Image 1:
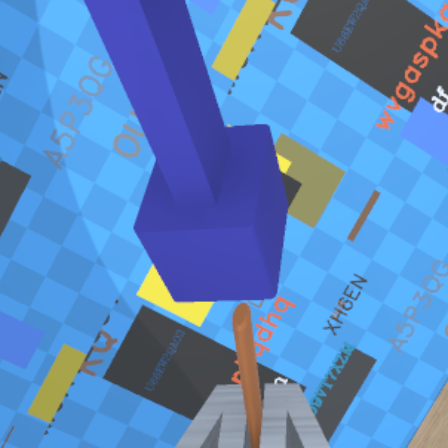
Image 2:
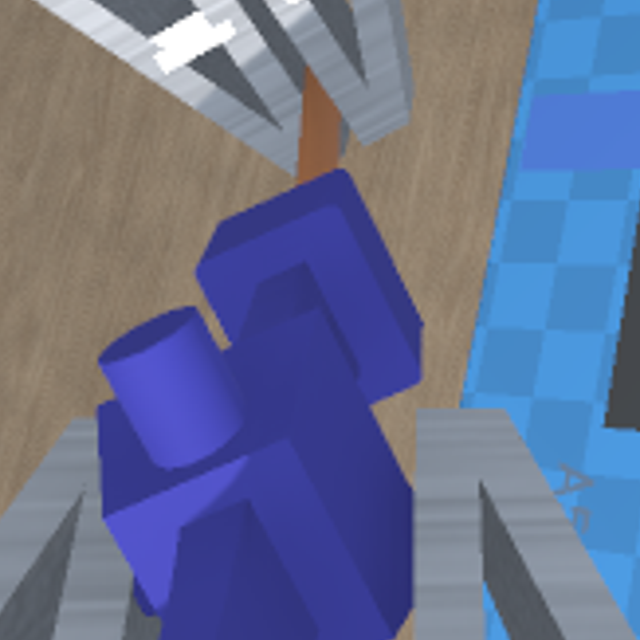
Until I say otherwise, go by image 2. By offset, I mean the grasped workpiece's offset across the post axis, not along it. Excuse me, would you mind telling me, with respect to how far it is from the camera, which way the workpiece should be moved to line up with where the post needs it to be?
Nearer the camera
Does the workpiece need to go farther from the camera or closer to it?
Closer to the camera, by 0.9 mm.
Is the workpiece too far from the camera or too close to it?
Too far from the camera, by 0.9 mm.
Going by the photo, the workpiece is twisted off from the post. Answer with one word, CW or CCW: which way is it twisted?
CW
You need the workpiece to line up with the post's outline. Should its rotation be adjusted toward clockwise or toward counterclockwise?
It should be adjusted toward counterclockwise.
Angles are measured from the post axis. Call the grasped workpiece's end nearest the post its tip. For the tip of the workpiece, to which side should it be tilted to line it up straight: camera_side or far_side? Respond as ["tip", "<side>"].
["tip", "camera_side"]
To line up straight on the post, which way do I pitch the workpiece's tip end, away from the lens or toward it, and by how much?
Toward the lens, 16°
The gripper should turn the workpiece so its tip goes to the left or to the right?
So the tip goes to the left.
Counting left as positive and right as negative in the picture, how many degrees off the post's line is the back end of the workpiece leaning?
3°
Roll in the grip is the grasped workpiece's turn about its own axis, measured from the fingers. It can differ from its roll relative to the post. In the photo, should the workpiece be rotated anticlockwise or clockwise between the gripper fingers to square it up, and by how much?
It should be rotated 23° clockwise between the fingers.
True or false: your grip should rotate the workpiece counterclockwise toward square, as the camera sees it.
False
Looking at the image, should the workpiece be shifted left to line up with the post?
Yes
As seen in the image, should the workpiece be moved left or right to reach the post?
Left
